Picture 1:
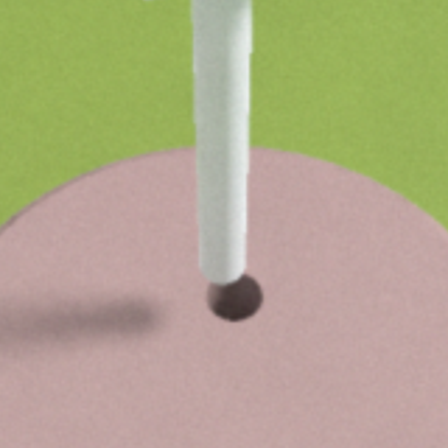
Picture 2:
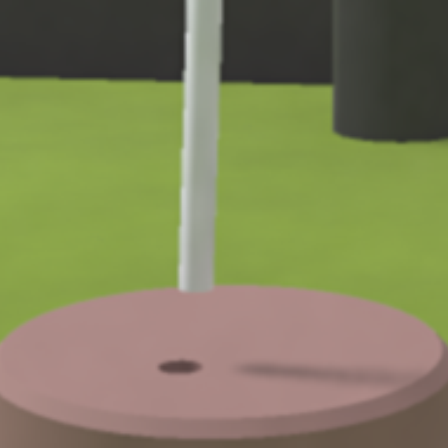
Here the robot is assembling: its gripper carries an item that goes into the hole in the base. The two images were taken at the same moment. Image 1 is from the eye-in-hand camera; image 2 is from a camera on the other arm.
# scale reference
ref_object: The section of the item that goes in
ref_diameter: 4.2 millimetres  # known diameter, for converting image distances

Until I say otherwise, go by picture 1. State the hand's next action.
Swing the item's upper end 4 degrees to the far side, pivoting on its leading end. Shift the item 1.2 mm right and 2.0 mm to the far side. Then slide it straight in.
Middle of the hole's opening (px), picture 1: (234, 296)
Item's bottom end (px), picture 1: (222, 263)
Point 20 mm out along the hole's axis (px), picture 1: (235, 182)
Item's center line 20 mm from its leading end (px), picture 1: (221, 150)
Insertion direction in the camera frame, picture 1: [0.00, 0.57, 0.82]
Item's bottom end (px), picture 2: (196, 288)
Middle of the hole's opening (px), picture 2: (180, 367)
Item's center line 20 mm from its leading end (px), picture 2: (200, 130)
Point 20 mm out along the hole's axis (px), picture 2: (181, 209)
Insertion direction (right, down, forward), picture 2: [-0.01, 1.00, 0.07]
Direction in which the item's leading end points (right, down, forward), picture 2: [-0.03, 1.00, 0.01]
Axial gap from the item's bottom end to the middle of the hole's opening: 9.6 mm
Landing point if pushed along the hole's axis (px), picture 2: (195, 363)
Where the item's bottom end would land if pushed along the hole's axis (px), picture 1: (222, 314)
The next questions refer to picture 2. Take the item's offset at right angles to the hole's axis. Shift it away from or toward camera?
Toward
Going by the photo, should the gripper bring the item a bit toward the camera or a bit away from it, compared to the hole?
A bit toward the camera, 1.4 mm.
